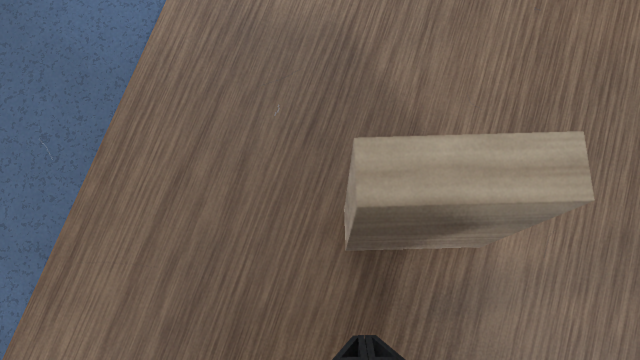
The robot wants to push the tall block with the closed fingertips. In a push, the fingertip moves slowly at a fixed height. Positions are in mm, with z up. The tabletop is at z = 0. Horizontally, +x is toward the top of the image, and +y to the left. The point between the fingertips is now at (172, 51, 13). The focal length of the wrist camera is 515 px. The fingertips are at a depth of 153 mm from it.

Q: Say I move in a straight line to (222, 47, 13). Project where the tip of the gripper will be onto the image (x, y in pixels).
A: (372, 182)

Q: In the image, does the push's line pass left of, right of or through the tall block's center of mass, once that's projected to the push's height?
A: Left of it

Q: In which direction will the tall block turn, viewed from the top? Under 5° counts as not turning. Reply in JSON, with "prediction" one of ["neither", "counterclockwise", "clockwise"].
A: {"prediction": "clockwise"}

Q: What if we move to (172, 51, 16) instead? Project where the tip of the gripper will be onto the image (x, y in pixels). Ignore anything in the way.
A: (362, 346)
